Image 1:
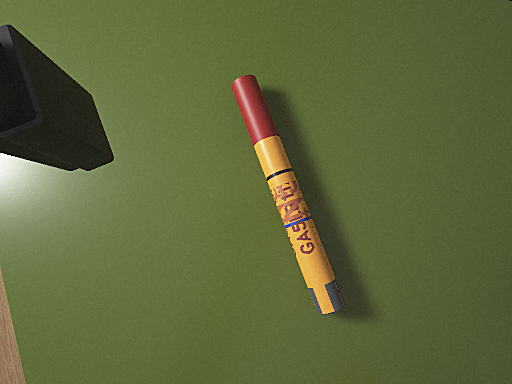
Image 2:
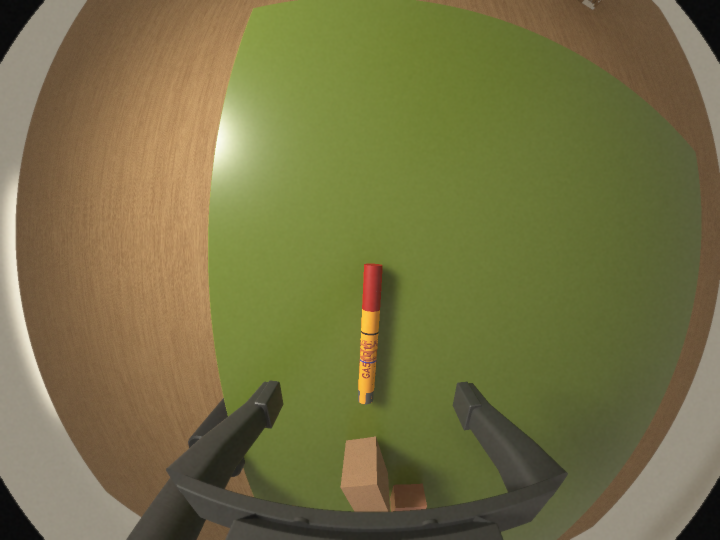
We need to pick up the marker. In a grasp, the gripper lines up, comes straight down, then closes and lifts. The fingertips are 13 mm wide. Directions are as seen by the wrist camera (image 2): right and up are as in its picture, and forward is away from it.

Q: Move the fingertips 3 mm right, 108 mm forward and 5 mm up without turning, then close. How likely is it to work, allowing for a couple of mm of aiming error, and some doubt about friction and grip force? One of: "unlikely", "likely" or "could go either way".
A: could go either way

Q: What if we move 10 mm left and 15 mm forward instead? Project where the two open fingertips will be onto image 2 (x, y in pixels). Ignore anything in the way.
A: (272, 381) and (429, 385)

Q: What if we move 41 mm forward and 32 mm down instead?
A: (301, 406) and (430, 408)

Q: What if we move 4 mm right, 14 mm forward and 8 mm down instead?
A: (296, 395) and (451, 395)

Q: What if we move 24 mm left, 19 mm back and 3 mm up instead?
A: (225, 398) and (418, 411)
